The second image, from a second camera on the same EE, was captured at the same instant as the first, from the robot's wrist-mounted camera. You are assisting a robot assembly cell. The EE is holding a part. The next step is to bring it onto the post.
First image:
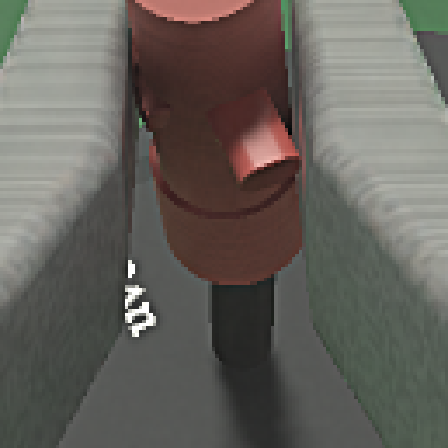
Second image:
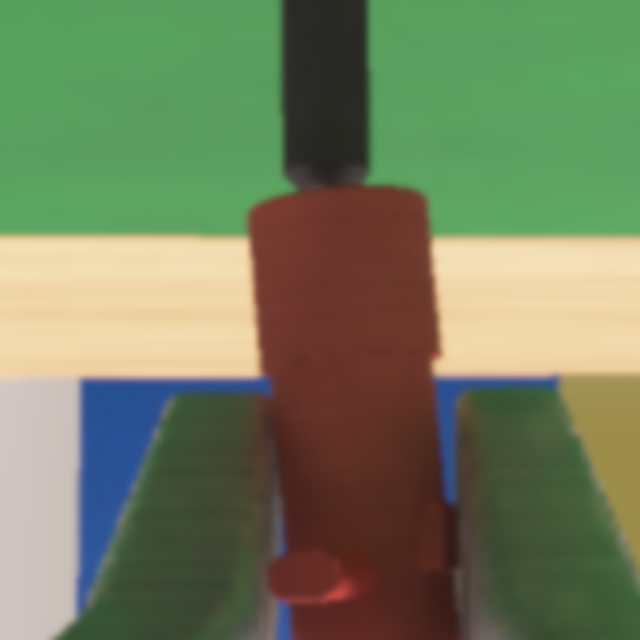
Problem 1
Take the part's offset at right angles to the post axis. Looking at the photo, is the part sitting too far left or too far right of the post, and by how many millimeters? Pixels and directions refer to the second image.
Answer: Too far right, 1 mm

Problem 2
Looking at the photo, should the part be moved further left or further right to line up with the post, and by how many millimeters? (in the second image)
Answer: Further left, 1 mm

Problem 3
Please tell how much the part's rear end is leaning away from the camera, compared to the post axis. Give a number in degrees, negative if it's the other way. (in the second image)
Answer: +1

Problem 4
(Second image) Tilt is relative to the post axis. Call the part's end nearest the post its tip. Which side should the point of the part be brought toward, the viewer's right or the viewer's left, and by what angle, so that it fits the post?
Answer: The viewer's right, 4°

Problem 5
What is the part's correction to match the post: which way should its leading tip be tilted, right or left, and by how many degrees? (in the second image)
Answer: Right, 4 degrees

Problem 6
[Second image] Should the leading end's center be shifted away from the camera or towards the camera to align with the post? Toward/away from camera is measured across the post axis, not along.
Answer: Away

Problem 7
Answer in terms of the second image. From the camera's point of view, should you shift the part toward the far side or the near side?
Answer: The far side
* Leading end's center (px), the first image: [236, 219]
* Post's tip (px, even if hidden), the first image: [243, 161]
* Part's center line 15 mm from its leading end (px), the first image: [221, 115]
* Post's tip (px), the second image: [326, 191]
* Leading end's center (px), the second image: [336, 203]
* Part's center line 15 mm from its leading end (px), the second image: [358, 440]
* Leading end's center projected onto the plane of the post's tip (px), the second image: [336, 168]
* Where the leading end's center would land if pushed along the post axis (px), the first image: [236, 233]
